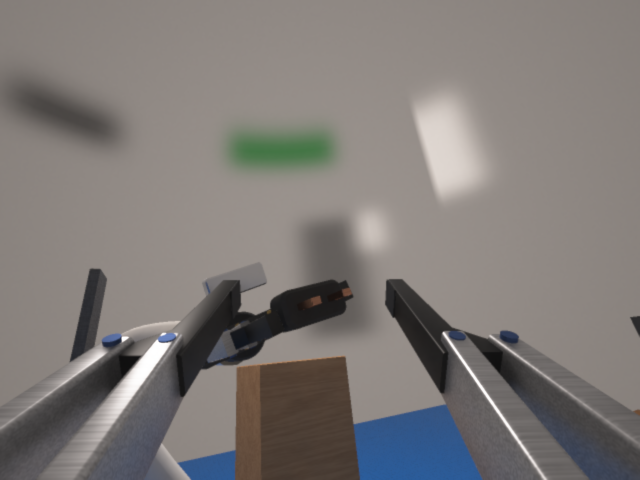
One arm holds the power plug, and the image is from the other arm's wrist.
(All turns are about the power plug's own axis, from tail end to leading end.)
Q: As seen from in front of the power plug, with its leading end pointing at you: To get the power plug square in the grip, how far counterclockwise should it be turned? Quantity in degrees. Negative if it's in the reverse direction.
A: 7.2
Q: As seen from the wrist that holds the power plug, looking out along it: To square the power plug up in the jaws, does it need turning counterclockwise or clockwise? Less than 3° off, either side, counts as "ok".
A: Clockwise
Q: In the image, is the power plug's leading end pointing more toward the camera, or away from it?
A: Toward
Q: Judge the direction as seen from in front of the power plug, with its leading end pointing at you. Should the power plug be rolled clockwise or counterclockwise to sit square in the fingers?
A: Counterclockwise
